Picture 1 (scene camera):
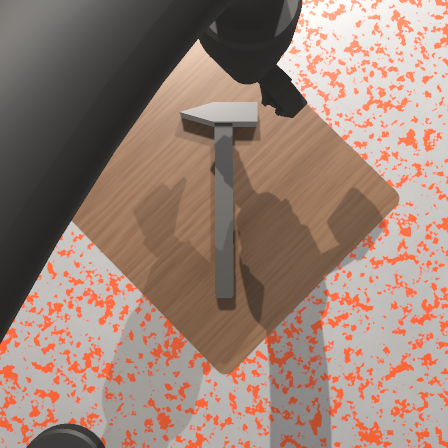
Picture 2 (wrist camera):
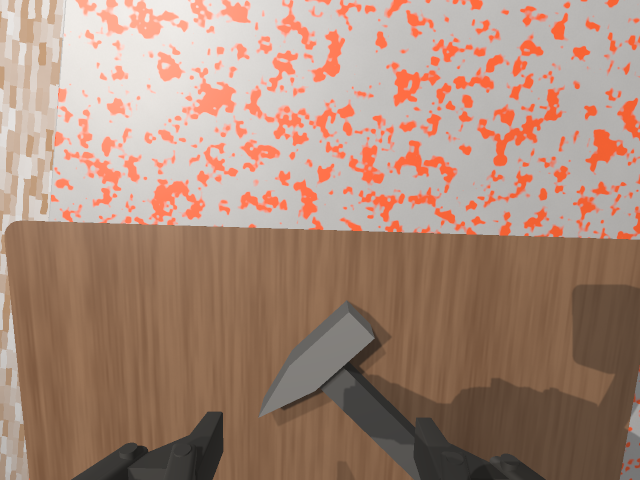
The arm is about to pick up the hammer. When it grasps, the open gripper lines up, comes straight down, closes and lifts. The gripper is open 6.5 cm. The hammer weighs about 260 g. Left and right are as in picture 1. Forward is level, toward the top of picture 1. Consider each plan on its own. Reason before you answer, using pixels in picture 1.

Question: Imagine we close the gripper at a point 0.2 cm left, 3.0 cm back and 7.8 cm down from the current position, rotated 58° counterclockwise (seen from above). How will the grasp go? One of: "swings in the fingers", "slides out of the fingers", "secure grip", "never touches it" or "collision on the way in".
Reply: Open fingertips: [205, 134] and [266, 120]
Their height above the table: 2.7 cm
Way in: clear.
Between the pads: nothing. They close 0.6 cm short of it.
Answer: never touches it

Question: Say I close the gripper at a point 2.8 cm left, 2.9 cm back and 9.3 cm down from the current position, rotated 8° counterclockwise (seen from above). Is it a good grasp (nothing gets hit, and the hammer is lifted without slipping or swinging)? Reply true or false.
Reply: Open fingertips: [187, 112] and [236, 148]
Their height above the table: 1.2 cm
Way in: a finger hits the hammer at [187, 109].
Answer: false
